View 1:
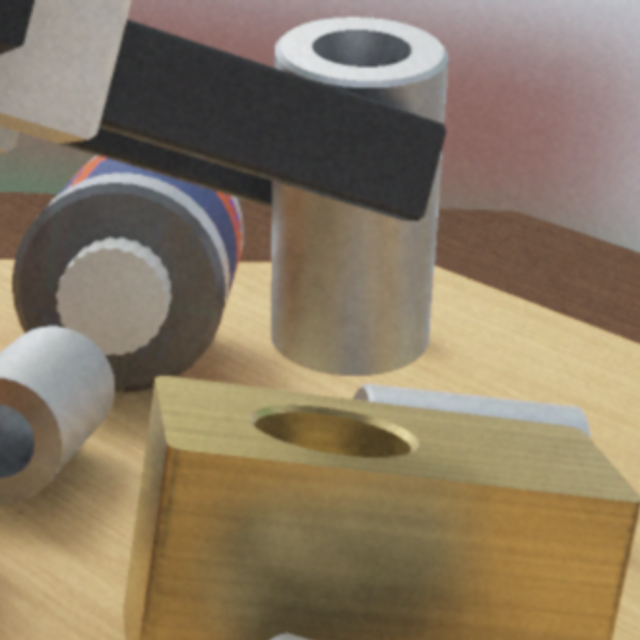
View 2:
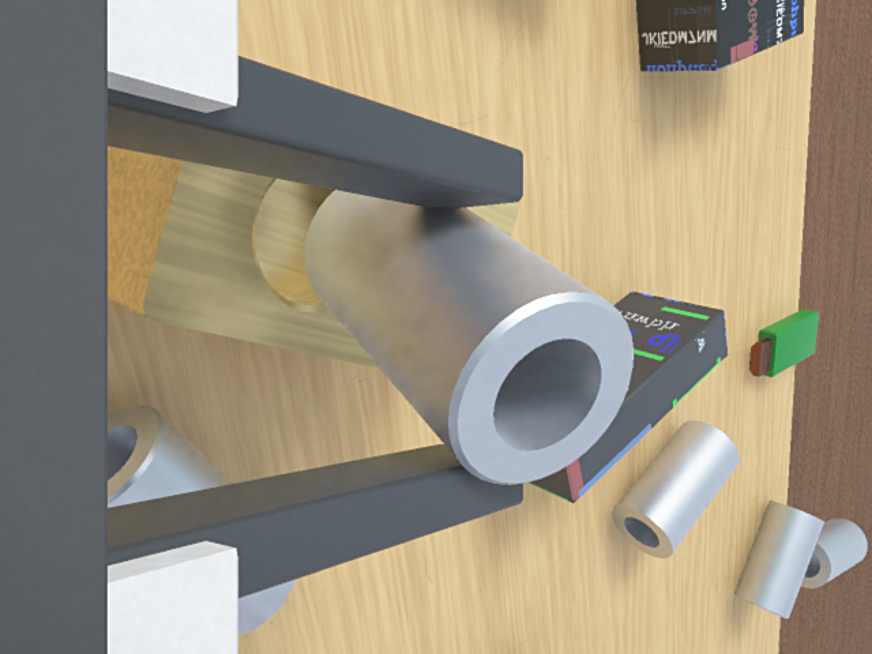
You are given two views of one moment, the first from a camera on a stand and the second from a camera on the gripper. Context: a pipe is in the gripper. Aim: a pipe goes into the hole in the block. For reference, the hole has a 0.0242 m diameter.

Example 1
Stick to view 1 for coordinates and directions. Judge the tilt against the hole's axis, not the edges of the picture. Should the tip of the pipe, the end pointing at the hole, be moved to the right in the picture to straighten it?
No
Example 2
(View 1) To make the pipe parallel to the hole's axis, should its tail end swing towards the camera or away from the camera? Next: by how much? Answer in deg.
Away, 18°
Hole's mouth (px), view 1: (334, 430)
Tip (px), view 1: (349, 335)
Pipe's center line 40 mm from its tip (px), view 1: (360, 86)
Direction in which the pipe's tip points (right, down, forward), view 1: [-0.05, 0.83, 0.55]
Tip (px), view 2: (379, 246)
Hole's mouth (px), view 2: (322, 234)
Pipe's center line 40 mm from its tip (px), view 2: (521, 371)
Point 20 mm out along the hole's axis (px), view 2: (401, 251)
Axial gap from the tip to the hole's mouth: 15 mm
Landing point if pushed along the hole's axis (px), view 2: (322, 233)
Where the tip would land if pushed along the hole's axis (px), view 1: (333, 430)
